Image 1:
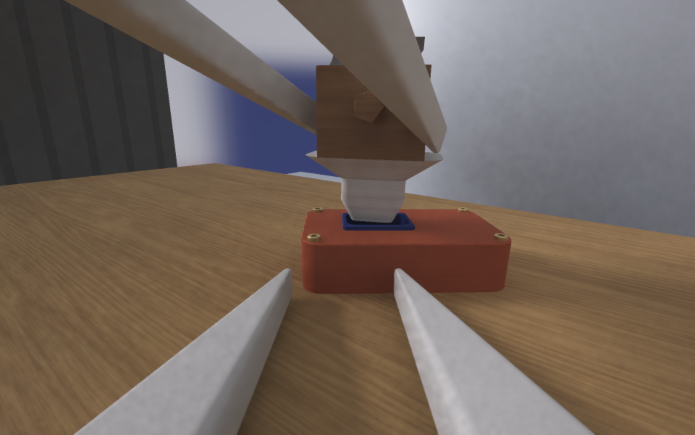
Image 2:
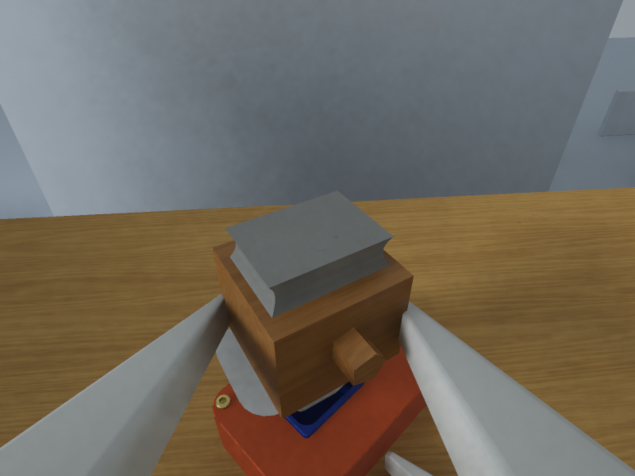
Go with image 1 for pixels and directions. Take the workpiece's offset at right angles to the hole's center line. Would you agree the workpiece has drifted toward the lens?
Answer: No

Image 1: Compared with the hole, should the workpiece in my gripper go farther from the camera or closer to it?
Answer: It should go closer to the camera.

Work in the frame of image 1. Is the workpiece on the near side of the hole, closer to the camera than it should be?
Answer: No

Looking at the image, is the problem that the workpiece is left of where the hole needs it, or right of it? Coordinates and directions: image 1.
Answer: It's left of it.

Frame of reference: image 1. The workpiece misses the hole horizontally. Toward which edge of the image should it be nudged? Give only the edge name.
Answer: right

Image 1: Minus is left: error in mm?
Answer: -2 mm
